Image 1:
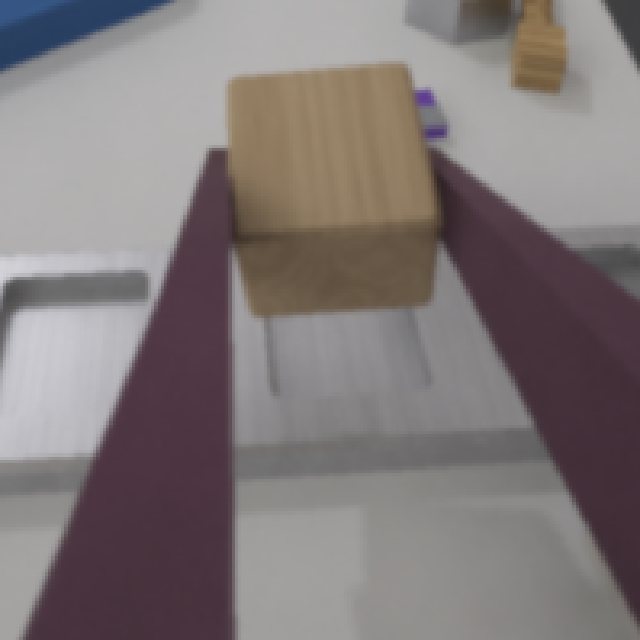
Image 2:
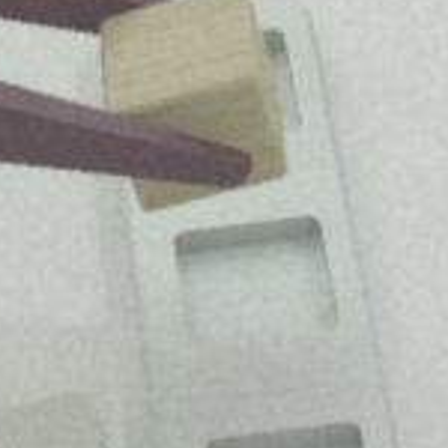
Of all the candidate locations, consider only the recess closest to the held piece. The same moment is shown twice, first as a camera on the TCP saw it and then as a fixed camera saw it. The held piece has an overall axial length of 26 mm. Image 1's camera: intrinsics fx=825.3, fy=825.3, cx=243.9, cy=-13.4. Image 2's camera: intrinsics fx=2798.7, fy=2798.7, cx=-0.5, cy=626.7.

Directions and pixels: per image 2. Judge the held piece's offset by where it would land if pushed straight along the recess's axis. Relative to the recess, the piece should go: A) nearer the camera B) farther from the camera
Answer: A
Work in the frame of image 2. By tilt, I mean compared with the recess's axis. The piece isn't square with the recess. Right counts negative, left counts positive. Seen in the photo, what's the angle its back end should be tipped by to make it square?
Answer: -13°
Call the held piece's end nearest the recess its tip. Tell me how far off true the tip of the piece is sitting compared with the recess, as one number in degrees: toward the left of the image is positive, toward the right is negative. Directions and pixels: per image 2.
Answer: -13°
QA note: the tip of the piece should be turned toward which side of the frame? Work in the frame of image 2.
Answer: Left
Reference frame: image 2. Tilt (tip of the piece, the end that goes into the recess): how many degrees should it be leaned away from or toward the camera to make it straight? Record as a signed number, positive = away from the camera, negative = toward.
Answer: 6°
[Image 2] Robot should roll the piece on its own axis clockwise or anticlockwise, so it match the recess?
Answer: anticlockwise
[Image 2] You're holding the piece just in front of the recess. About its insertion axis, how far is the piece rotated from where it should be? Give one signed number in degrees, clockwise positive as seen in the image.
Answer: +3°
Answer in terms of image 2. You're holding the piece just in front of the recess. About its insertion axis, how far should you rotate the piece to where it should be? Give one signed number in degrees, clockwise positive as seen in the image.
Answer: -3°
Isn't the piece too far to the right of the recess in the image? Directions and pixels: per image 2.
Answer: No
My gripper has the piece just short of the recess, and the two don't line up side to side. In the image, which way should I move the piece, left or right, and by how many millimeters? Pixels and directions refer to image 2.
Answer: Right, 7.7 mm
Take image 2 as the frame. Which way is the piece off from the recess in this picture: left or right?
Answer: left
